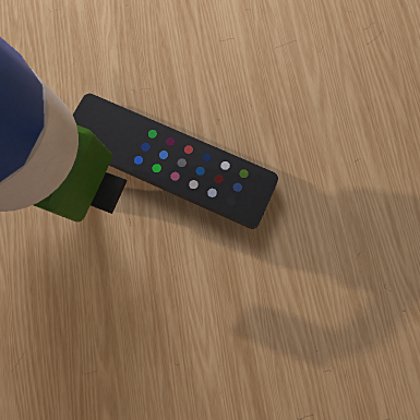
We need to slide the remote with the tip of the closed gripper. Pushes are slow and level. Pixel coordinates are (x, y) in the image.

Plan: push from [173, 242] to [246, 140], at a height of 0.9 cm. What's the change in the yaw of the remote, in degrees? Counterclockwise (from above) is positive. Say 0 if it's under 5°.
40
